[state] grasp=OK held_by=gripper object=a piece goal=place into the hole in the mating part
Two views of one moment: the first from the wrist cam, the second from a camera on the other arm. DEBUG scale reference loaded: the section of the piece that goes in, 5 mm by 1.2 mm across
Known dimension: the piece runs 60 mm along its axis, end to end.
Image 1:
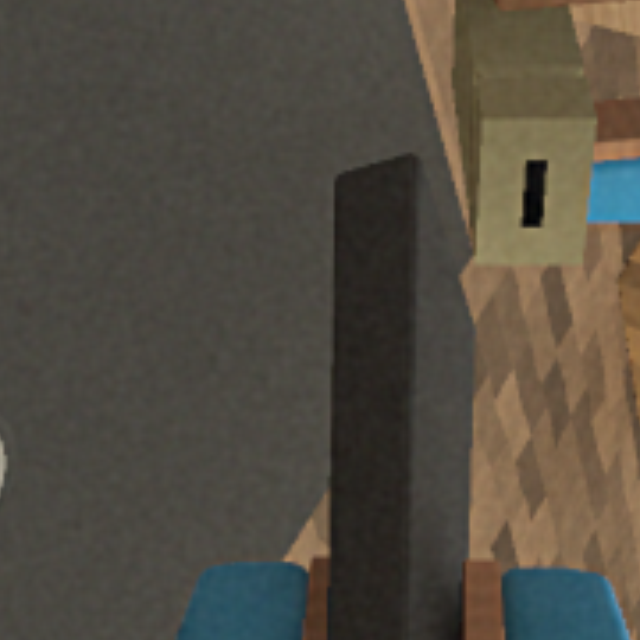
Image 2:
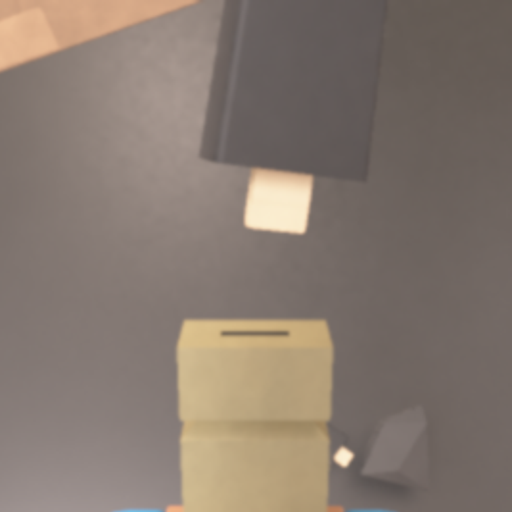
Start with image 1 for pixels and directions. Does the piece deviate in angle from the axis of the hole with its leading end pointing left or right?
right

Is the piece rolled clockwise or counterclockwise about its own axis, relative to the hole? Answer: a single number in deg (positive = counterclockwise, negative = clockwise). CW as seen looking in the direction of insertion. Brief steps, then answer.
Across its leading end, its midline runs from [399, 229] to [416, 224]
Matched to the hole, that would run from [399, 226] to [416, 226]
So it's rolled about 18° counterclockwise
Answer: +18

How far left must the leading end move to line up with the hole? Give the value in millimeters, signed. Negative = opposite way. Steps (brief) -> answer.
Leading end at [407, 226], hole at [534, 194]
Gap along the axis ≈ 6.5 mm
Pushed straight in, it lands at [403, 174]
Its miss has a component of 126.9 px left
Scale that way ≈ 14.51 px/mm
Offset = 126.9 / 14.51 = 8.7 mm
Answer: -8.7

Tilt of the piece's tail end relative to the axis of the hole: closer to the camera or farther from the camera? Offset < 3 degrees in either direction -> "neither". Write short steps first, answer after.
If it were straight, the piece would be seen about 33° from end-on
It's seen about 25° from end-on
Its tail end leans 33 - 25 = 8° closer to the camera, so its leading end points farther from the camera
Answer: closer

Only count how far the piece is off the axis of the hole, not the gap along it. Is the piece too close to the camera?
Yes.

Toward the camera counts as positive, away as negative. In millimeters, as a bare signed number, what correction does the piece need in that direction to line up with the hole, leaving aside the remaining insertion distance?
-3.0
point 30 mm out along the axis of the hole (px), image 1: [585, 475]
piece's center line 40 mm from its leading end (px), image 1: [399, 587]
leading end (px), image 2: [274, 229]
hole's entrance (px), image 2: [255, 333]
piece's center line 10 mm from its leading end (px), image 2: [292, 101]
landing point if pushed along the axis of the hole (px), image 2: [273, 305]

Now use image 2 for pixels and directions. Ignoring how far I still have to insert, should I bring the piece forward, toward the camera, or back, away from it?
I should bring it forward.

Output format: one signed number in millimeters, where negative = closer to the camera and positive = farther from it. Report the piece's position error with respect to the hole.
9.1

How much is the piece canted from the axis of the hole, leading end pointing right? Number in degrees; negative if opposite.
-8

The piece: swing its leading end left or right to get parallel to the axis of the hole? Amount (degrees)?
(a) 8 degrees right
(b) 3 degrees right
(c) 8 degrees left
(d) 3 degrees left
a
